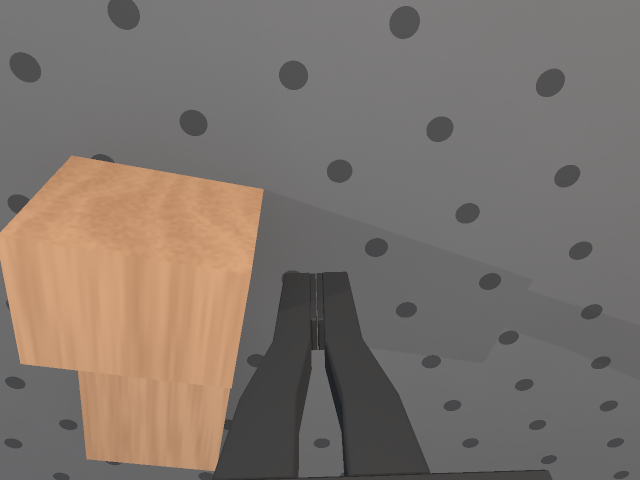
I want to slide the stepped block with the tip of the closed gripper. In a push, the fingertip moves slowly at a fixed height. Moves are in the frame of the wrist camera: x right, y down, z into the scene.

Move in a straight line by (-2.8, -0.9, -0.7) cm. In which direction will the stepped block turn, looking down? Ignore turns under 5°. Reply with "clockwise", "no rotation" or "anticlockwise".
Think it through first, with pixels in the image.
The push goes from (316, 288) to (220, 258).
In the image, it goes mostly left.
The center of mass is at (153, 319). Projected to the push's height, it's at (148, 335).
The push's line passes above the center of mass.
Pushing left, above the center of mass, turns it counterclockwise.
Answer: anticlockwise

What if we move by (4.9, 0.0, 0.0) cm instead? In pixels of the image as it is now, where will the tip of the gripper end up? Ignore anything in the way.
(477, 288)

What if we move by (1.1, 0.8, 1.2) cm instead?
(350, 310)

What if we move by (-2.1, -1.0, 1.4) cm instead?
(253, 254)

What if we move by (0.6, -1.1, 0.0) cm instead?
(335, 252)

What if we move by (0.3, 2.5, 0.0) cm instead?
(326, 368)

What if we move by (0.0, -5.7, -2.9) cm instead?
(315, 71)
